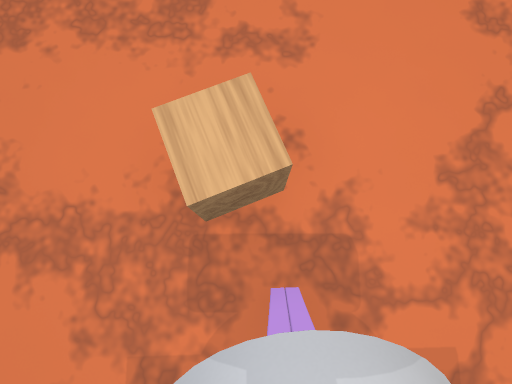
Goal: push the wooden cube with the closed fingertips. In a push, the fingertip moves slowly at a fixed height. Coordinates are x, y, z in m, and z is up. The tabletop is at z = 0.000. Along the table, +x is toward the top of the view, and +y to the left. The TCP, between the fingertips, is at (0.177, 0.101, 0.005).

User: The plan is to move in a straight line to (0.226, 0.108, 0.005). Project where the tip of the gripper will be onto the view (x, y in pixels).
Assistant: (266, 181)

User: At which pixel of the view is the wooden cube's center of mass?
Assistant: (226, 154)

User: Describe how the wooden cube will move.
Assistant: It slides, and turns counterclockwise by about 20° (seen from above).
